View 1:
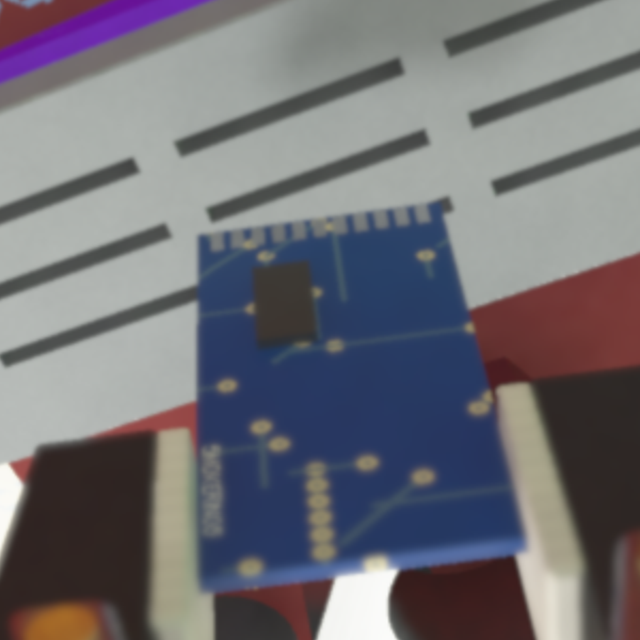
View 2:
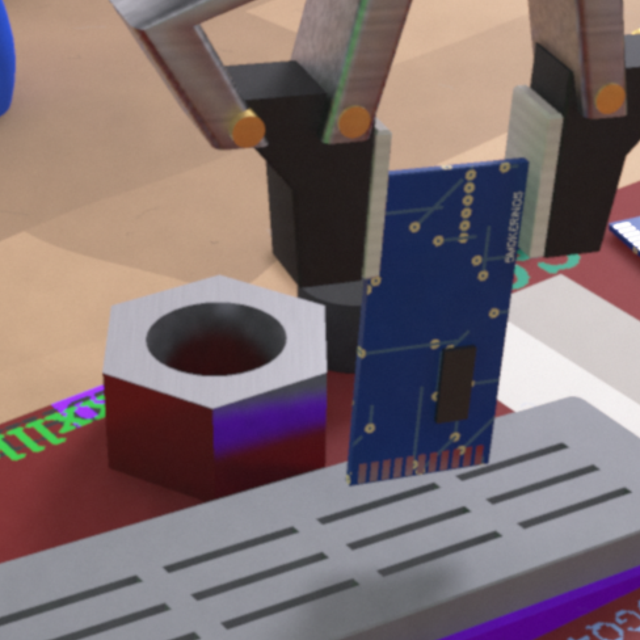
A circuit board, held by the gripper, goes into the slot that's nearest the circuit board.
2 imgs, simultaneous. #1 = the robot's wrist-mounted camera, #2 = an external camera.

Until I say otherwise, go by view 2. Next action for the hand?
Twist the circuit board 14.1° counterclockwise, as seen from its rear end. Then guide it straight in.
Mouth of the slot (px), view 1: [316, 176]
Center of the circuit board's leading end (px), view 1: [318, 224]
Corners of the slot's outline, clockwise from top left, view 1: [204, 208], [425, 128], [431, 144], [211, 223]
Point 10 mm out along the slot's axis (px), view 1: [318, 223]
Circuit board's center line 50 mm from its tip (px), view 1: [359, 543]
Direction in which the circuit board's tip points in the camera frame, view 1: [-0.05, -0.63, 0.78]
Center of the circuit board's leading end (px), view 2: [417, 473]
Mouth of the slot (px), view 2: [409, 527]
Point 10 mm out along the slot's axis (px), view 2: [417, 474]
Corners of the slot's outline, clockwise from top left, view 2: [345, 544], [464, 505], [471, 511], [352, 550]
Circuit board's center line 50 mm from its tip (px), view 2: [450, 183]
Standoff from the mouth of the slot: 10 mm
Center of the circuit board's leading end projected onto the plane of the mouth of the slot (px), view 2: [409, 528]
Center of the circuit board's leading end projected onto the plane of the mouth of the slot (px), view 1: [316, 176]

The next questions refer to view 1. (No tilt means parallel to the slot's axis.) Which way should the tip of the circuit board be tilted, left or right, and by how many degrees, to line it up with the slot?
Right, 2.2 degrees

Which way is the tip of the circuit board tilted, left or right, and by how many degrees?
Left, 2.2 degrees
